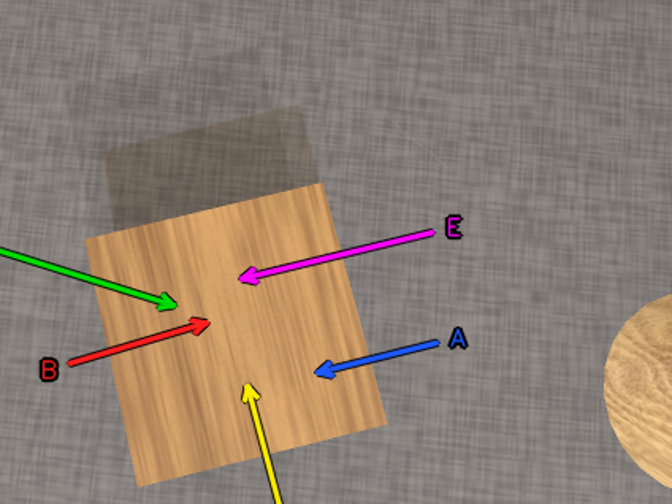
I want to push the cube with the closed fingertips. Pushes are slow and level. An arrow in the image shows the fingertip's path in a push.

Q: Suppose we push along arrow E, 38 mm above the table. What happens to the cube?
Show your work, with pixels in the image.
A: The push goes from [432, 232] to [242, 278].
In the image, it goes mostly left.
The center of mass is at [233, 337].
The push's line passes above the center of mass.
Pushing left, above the center of mass, turns it counterclockwise.
Answer: It slides, and turns counterclockwise by about 20° (seen from above).
